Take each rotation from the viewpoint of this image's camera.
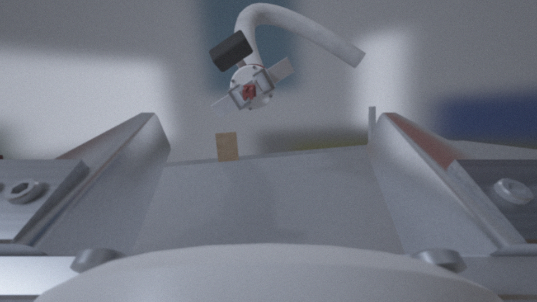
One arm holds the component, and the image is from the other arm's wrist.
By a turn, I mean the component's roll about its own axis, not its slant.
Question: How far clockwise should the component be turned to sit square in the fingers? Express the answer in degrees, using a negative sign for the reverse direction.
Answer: -27.0

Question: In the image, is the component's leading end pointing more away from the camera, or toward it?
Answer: Toward
